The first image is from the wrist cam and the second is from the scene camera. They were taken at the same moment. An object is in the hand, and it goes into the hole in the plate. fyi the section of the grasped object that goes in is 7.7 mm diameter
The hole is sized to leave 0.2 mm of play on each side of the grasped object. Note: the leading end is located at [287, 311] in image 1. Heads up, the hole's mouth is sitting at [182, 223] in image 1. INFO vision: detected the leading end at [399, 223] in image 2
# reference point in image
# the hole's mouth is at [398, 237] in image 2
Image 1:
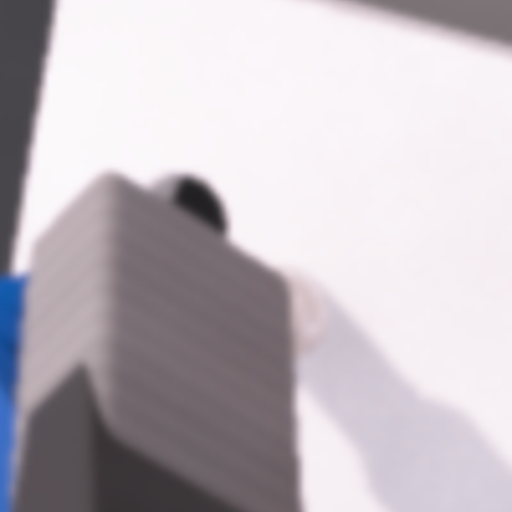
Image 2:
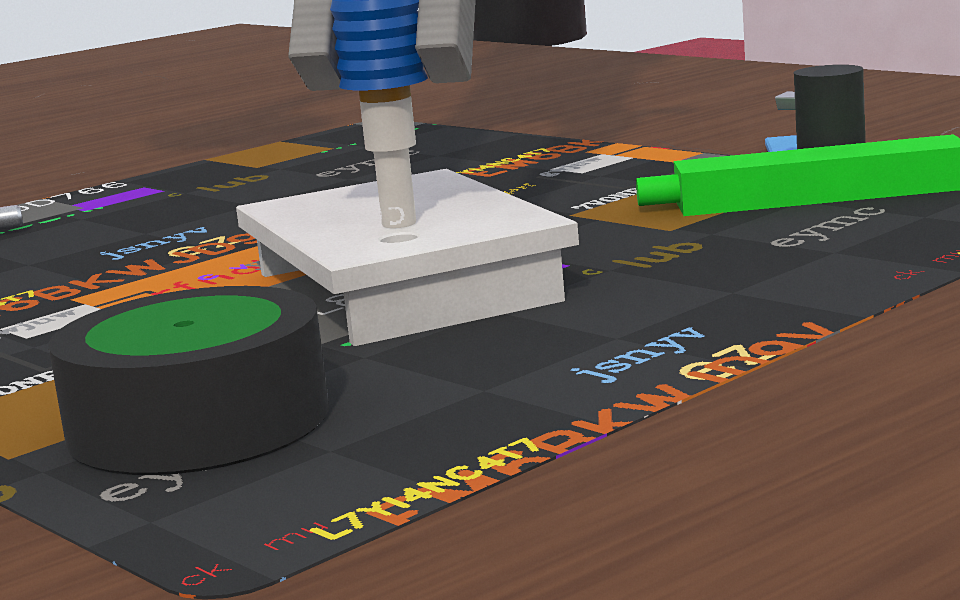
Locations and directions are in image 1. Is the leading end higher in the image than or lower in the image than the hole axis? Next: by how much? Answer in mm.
Lower, 10 mm
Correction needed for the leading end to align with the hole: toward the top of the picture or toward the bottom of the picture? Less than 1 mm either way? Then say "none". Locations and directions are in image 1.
Up
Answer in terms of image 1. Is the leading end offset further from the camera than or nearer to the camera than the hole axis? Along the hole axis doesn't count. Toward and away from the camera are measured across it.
Nearer
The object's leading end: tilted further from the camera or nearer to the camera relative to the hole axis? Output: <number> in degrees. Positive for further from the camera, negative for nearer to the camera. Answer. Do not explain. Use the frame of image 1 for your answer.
0
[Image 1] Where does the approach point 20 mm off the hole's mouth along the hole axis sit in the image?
[51, 267]
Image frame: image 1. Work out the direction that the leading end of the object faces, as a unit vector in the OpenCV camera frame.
[0.52, -0.17, 0.83]
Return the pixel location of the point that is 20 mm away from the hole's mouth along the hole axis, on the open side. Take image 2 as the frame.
[388, 145]
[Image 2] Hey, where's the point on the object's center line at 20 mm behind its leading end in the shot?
[389, 134]
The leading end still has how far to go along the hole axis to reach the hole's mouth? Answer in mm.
0 mm
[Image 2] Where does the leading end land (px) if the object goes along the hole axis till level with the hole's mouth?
[399, 224]
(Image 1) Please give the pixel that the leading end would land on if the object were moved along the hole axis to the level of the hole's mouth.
[288, 310]
